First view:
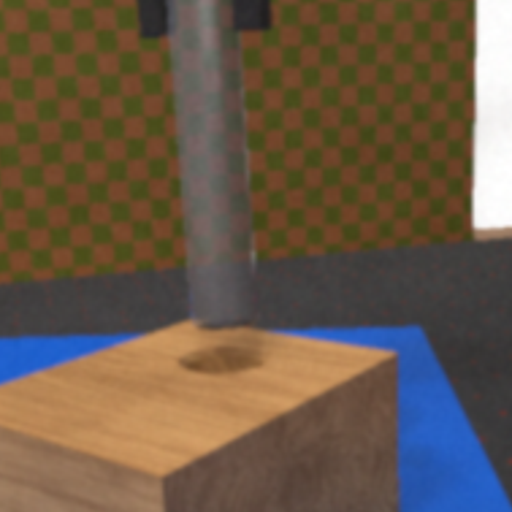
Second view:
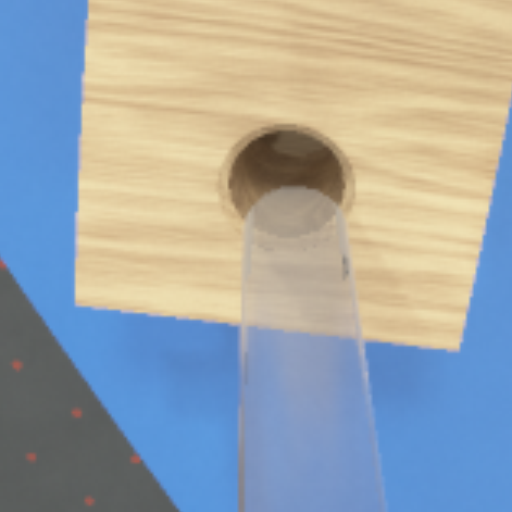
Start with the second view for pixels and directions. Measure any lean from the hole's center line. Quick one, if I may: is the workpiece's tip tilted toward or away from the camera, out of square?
Toward
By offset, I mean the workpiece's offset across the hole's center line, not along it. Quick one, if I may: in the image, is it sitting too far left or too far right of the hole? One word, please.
right
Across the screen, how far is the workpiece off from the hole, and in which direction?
2 mm to the right
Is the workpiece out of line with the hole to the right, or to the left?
right
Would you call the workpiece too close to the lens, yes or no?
No
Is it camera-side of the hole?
No.
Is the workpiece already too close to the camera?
No
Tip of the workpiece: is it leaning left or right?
Left.
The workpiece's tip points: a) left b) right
a
